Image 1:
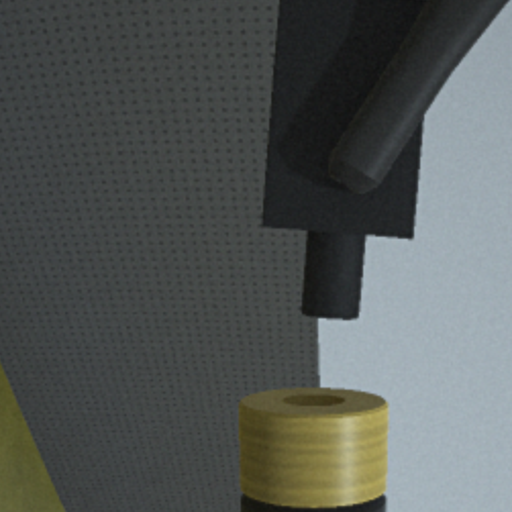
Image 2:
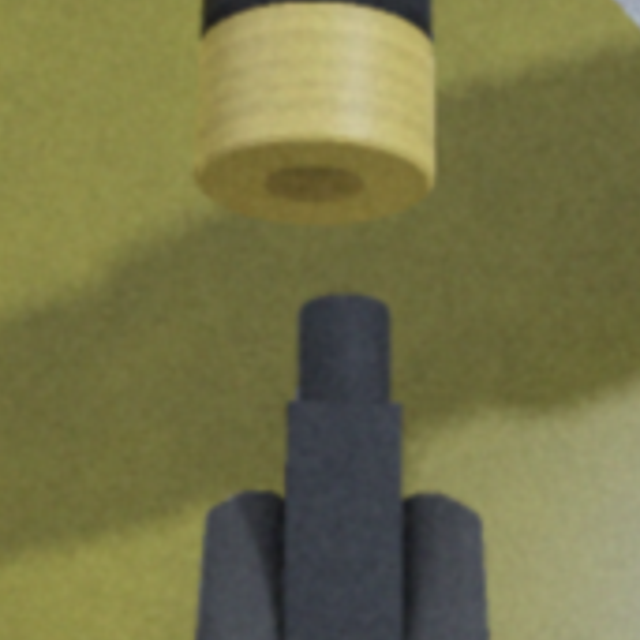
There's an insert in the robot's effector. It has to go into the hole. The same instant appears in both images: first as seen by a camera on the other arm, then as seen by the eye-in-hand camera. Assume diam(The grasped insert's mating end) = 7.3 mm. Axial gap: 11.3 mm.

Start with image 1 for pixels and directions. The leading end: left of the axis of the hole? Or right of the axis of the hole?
right
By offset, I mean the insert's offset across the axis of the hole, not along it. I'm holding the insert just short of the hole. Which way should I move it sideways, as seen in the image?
Left.
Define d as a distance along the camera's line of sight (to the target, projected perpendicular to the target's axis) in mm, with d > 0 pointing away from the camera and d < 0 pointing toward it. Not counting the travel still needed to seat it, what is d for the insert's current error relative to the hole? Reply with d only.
-3
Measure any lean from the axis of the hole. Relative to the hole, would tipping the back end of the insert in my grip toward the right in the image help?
No
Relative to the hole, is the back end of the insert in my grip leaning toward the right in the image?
Yes
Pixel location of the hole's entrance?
(313, 400)
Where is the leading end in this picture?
(329, 316)
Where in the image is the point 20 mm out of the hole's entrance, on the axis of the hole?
(313, 246)
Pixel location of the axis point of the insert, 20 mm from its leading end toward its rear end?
(342, 157)
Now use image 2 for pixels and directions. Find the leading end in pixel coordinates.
(344, 310)
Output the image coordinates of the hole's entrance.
(313, 184)
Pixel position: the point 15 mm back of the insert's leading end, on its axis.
(343, 495)
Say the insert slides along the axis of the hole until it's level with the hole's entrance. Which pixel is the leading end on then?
(346, 176)
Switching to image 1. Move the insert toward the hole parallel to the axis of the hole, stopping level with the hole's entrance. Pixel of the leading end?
(329, 404)
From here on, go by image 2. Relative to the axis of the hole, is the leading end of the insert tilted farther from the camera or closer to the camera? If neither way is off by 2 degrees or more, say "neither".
farther
